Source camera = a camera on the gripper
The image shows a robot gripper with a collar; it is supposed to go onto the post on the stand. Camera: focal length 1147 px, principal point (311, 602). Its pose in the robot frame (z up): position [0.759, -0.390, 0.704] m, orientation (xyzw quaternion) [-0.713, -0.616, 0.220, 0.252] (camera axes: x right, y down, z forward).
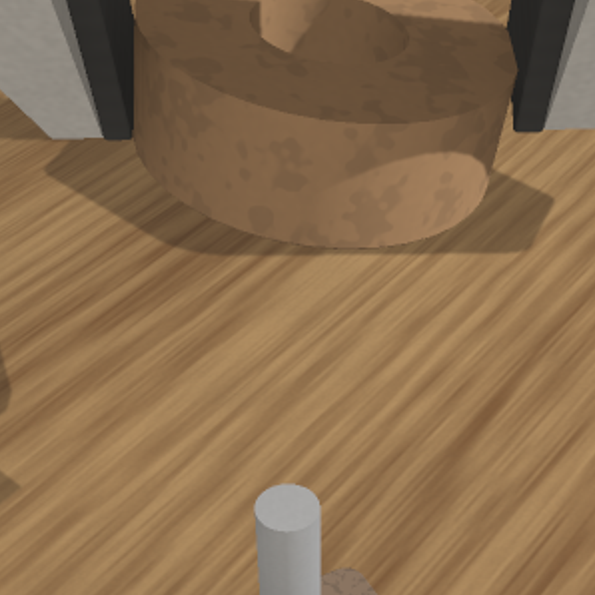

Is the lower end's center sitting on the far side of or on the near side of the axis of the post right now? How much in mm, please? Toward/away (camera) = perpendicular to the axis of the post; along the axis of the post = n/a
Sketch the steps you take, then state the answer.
Lower end at (312, 149), post at (287, 507)
Gap along the axis ≈ 44.2 mm
Pushed straight on, it lands at (314, 524)
Its miss has a component of 17.1 px to the near side
Scale that way ≈ 6.55 px/mm
Offset = 17.1 / 6.55 = 2.6 mm
Answer: near side, 2.6 mm

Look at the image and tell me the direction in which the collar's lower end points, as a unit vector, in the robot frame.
[0.00, -0.13, -0.99]

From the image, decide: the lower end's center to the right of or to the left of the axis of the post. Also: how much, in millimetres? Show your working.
Lower end at (312, 149), post at (287, 507)
Gap along the axis ≈ 44.2 mm
Pushed straight on, it lands at (314, 524)
Its miss has a component of 26.5 px right
Scale that way ≈ 8.99 px/mm
Offset = 26.5 / 8.99 = 2.9 mm
Answer: right, 2.9 mm

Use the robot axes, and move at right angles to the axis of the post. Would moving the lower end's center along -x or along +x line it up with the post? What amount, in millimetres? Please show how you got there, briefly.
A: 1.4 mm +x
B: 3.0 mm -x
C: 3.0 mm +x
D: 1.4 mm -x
Move right ≈ -3.0 mm, along [0.13, 0.99, 0.00]
Move to the far side ≈ 2.6 mm, along [-0.99, 0.13, 0.00]
x: -3.0 × 0.13 + 2.6 × -0.99 = -3.0 mm
Answer: B

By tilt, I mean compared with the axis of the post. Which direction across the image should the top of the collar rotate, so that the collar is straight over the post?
Left

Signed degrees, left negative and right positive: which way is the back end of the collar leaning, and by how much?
+8°

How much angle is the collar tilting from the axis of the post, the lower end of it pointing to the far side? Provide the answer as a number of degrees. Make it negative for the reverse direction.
-1

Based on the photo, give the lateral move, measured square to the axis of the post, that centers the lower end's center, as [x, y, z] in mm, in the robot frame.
[-3.0, -2.6, 0.0]

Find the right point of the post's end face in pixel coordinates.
(320, 506)

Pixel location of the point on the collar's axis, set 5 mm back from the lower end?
(321, 88)

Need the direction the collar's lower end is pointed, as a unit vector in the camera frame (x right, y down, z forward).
[-0.13, 0.64, 0.76]

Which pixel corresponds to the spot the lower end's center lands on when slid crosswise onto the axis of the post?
(276, 133)

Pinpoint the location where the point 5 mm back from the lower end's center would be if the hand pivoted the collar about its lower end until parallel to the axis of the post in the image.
(312, 88)
